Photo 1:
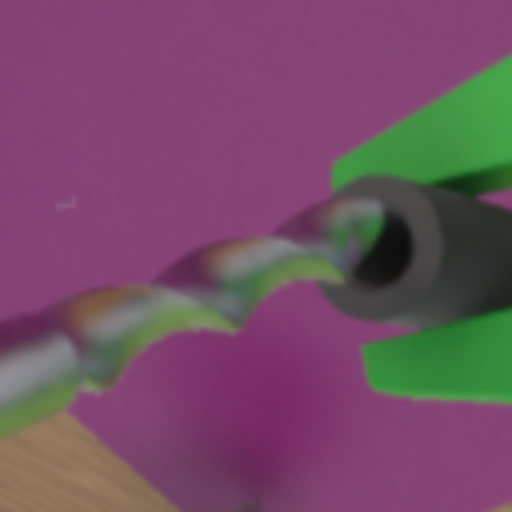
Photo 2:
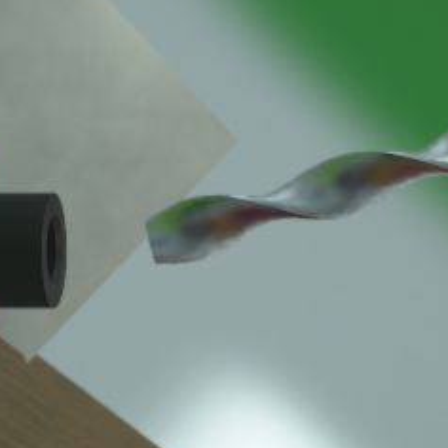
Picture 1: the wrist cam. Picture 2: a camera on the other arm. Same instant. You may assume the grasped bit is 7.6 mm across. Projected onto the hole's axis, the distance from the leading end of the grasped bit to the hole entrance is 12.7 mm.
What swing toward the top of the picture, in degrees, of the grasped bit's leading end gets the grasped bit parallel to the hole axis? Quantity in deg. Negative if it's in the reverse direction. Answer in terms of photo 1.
-16

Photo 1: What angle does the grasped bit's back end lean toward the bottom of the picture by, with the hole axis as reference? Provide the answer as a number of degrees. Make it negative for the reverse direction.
+16

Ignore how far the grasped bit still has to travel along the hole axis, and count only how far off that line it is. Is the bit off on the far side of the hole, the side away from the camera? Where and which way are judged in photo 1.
No

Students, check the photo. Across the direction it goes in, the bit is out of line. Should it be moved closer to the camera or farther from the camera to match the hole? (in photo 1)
Farther
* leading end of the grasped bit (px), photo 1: (359, 232)
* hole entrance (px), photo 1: (374, 247)
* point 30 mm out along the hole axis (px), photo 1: (213, 214)
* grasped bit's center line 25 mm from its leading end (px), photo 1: (220, 289)
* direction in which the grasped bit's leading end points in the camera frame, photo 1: [0.44, -0.29, 0.85]
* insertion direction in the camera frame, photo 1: [0.45, -0.01, 0.89]
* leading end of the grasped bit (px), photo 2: (150, 242)
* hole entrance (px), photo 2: (54, 250)
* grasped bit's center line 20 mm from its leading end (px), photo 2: (308, 196)
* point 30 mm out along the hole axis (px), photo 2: (292, 250)
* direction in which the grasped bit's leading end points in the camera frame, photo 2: [-0.96, 0.28, -0.02]
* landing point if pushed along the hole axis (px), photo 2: (46, 242)
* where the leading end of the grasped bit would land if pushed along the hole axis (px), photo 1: (419, 245)

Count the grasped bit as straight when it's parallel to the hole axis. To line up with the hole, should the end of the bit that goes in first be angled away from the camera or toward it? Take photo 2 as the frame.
away

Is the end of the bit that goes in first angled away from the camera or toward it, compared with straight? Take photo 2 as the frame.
toward
